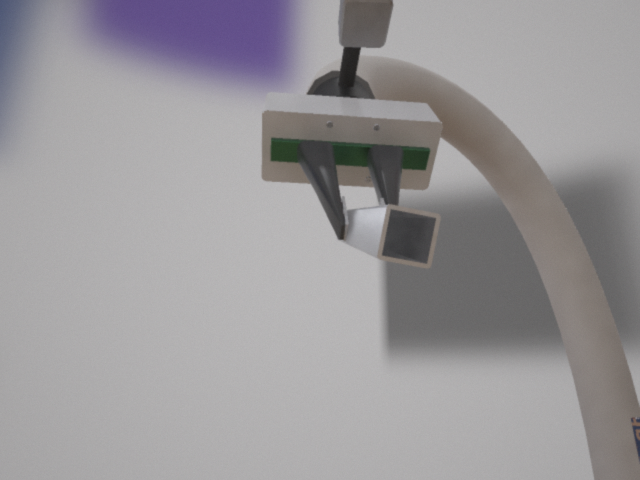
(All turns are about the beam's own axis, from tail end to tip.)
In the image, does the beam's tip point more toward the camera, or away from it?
toward
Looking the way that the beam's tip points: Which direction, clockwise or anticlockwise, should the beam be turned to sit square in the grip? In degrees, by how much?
clockwise, 8°
